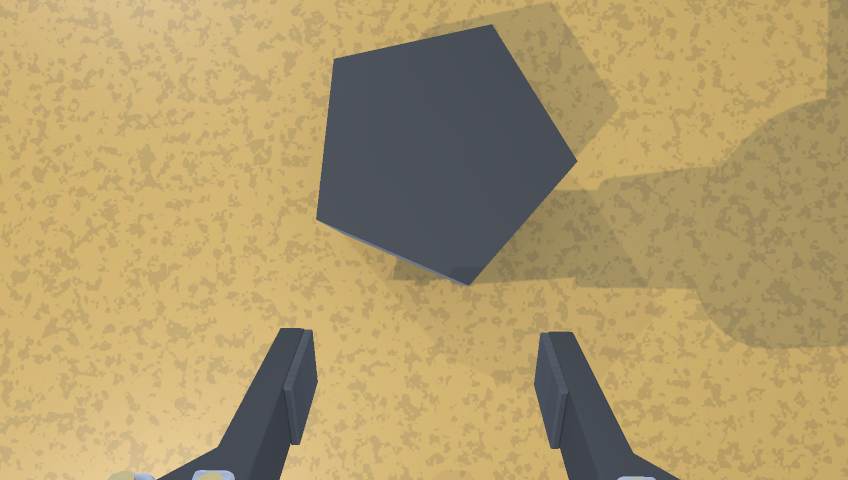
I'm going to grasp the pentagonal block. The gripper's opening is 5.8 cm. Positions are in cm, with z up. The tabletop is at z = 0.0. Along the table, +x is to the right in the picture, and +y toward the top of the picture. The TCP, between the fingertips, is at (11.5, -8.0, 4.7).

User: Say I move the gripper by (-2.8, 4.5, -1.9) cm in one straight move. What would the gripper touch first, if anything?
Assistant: The pentagonal block

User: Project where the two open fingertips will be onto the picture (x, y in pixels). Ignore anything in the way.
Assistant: (237, 196) and (427, 198)
